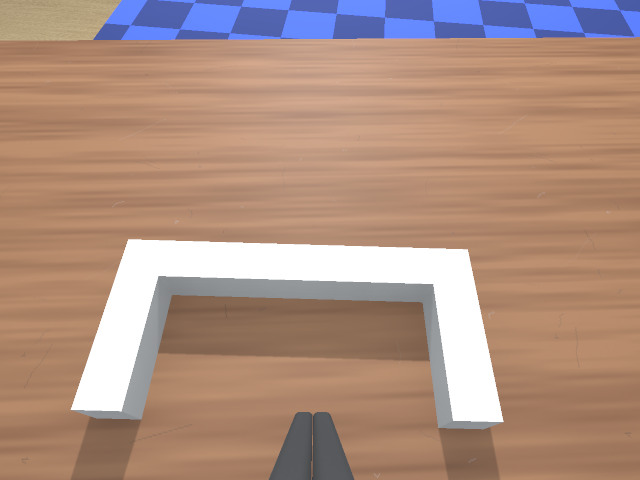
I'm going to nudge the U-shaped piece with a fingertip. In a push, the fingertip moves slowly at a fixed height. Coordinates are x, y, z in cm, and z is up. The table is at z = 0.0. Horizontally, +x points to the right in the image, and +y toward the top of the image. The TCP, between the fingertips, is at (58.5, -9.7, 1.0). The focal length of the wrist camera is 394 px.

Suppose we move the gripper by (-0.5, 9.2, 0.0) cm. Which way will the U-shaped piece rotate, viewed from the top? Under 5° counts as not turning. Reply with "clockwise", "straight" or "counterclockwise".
counterclockwise

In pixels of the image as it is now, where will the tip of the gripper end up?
(303, 190)
